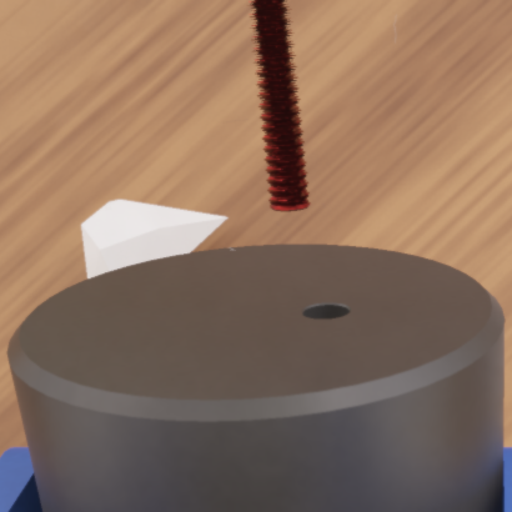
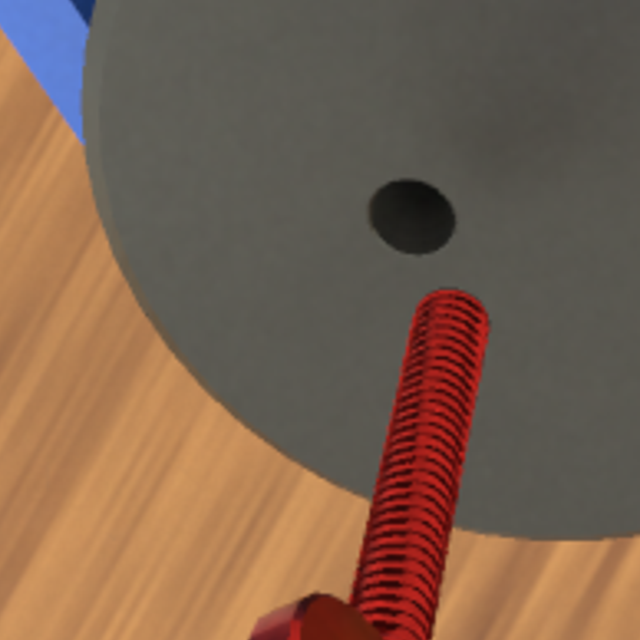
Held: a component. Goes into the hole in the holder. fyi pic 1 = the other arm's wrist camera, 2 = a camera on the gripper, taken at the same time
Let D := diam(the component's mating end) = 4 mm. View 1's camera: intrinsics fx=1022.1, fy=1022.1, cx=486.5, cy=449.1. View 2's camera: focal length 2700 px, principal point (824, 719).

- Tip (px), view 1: (290, 207)
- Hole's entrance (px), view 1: (326, 310)
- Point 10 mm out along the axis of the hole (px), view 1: (318, 209)
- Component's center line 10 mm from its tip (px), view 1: (278, 98)
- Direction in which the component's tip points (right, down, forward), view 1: [0.02, 0.90, 0.43]
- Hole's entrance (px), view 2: (412, 219)
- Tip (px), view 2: (452, 319)
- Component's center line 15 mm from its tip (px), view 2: (417, 488)
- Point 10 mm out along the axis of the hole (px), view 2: (381, 314)
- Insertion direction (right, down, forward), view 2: [0.04, -0.63, 0.77]
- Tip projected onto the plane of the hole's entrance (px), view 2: (478, 225)
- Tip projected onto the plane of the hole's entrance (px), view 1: (298, 304)
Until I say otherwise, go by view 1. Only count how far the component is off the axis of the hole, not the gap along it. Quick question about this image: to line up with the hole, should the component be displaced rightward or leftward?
It should be displaced rightward.
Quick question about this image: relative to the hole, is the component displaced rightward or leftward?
It's displaced leftward.
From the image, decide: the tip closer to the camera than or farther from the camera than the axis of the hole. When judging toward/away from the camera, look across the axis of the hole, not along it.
Farther
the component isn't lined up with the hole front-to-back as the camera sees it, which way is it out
back, away from the camera
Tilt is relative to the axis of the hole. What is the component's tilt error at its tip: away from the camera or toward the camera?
The tip is off by 2° toward the camera.
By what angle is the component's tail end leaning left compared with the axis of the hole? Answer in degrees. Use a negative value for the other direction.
1
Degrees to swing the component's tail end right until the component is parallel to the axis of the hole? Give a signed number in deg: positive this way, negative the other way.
1
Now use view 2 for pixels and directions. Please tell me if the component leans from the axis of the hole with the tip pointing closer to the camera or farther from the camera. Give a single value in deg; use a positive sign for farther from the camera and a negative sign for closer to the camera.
0
